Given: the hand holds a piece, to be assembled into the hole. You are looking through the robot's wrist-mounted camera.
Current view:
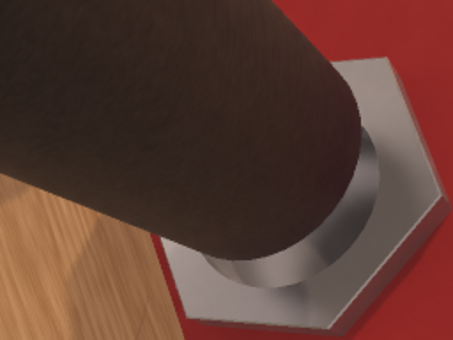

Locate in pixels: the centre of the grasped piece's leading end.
(252, 156)
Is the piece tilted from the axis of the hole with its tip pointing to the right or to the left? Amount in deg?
0°
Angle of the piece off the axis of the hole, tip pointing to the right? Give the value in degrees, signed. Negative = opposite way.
0
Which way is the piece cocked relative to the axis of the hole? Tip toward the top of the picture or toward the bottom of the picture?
Up
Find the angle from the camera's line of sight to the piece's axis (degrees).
24
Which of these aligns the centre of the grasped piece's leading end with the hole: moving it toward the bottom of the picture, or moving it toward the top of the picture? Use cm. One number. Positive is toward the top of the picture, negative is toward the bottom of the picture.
-0.03
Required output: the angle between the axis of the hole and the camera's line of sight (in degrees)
24
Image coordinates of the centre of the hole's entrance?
(279, 195)
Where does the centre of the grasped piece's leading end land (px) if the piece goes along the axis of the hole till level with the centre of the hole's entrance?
(293, 191)
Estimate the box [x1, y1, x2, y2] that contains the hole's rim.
[191, 100, 379, 287]
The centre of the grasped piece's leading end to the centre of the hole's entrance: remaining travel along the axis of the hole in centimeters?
2.58 cm
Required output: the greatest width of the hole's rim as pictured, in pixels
206
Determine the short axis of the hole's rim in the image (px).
167
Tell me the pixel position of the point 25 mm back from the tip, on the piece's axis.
(203, 124)
